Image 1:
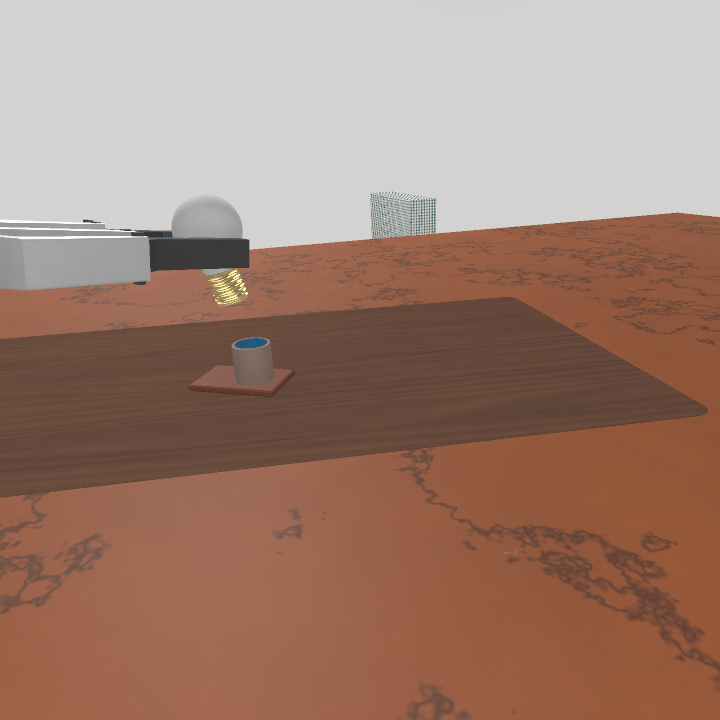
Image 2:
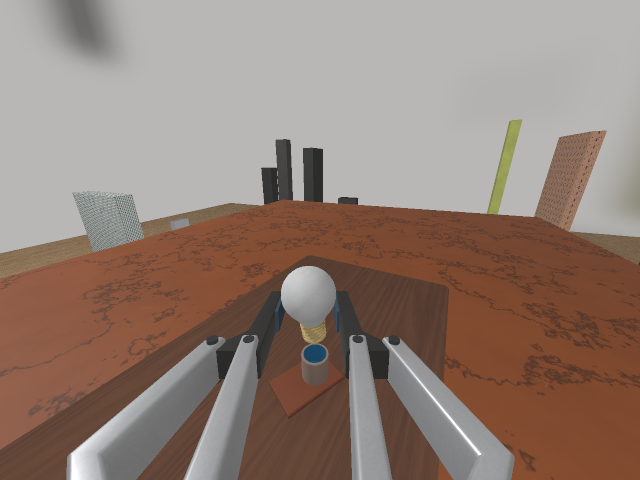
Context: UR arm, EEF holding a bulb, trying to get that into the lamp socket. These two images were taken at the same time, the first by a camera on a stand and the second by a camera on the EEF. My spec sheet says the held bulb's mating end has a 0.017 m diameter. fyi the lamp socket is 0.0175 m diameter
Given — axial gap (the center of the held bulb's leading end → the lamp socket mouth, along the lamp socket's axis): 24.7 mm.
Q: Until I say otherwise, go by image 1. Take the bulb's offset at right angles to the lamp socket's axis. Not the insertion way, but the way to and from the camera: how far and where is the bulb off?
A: 3 mm too close to the camera

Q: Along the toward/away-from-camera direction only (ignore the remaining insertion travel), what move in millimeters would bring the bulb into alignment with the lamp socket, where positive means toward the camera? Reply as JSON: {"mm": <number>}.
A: {"mm": -3}
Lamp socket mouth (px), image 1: [251, 343]
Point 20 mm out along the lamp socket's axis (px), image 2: [314, 331]
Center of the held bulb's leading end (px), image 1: [233, 300]
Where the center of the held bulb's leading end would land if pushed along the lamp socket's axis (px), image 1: [238, 346]
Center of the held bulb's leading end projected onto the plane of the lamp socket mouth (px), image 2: [314, 361]
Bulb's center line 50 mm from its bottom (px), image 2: [306, 277]
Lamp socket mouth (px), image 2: [315, 353]
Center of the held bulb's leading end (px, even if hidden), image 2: [314, 333]
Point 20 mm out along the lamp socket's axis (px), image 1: [246, 307]
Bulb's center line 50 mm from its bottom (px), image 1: [198, 203]
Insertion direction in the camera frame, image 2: [0.00, 0.94, 0.33]
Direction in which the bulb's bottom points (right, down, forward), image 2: [0.08, 0.86, 0.50]
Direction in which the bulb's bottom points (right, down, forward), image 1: [0.24, 0.89, 0.39]
